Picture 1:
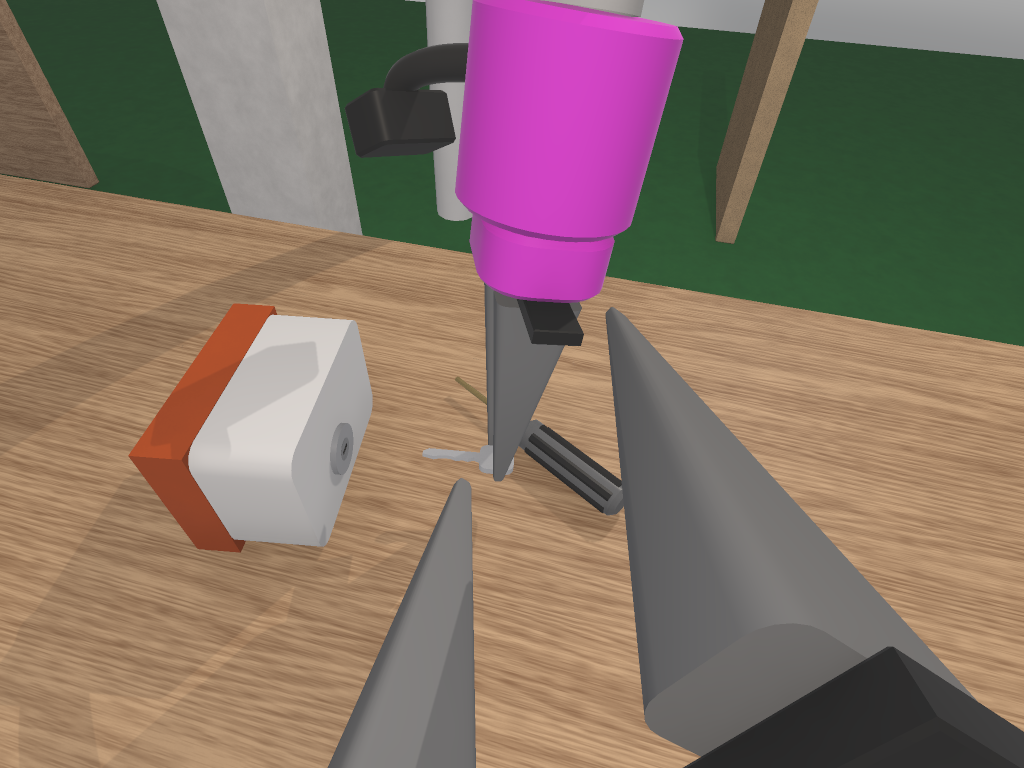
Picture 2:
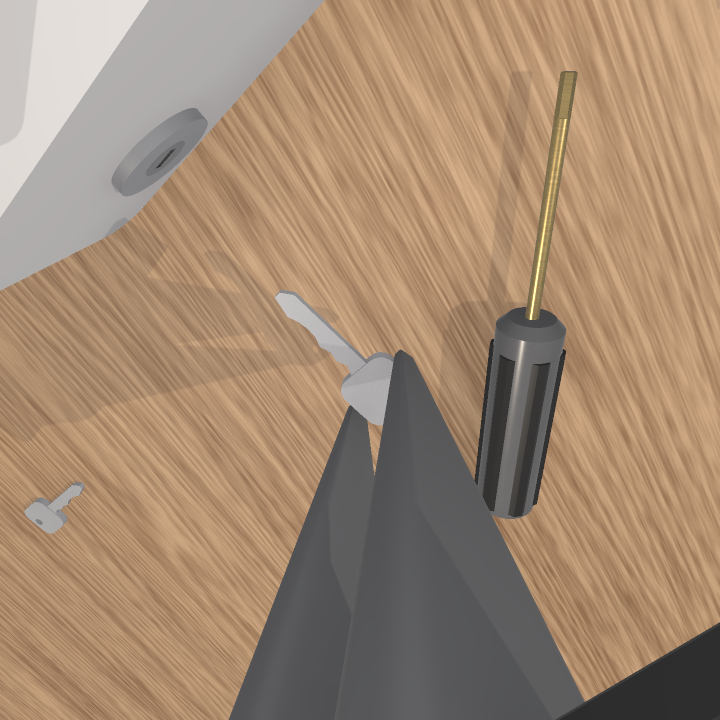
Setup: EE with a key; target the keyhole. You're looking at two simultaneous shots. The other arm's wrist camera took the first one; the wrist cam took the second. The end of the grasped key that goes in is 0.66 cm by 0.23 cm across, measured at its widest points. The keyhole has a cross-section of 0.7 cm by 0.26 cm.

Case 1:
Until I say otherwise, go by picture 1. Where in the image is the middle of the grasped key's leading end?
(422, 453)
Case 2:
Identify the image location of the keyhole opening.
(345, 448)
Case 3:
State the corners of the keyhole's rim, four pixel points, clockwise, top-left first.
(346, 442), (347, 445), (343, 455), (342, 452)
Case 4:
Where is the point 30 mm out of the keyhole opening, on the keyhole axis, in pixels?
(399, 453)
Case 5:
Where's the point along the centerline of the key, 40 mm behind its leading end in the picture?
(496, 459)
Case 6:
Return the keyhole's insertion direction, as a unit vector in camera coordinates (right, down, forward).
[-1.00, -0.07, 0.03]
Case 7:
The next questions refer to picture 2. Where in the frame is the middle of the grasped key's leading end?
(277, 293)
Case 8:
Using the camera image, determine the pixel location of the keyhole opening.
(165, 158)
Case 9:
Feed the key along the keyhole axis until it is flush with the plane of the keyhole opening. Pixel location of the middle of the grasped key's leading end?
(159, 162)
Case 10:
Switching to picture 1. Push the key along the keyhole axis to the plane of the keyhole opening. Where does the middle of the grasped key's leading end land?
(343, 447)
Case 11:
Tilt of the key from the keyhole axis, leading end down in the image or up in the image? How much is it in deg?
0°
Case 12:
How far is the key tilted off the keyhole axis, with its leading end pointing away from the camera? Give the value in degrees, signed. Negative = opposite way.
-5
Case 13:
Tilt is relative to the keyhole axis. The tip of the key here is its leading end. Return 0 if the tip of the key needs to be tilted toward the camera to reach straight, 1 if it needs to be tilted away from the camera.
1
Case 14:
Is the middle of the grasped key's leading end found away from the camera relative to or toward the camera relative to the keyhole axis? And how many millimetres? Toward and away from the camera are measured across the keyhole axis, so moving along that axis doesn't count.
Toward, 2 mm
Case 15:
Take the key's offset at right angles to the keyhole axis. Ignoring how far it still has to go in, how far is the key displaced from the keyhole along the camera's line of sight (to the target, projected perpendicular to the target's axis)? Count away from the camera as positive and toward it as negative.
-2 mm
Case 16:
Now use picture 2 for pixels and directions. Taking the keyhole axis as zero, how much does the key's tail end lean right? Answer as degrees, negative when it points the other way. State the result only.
5
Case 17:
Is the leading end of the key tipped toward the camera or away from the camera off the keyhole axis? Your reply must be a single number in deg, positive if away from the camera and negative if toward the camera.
-2
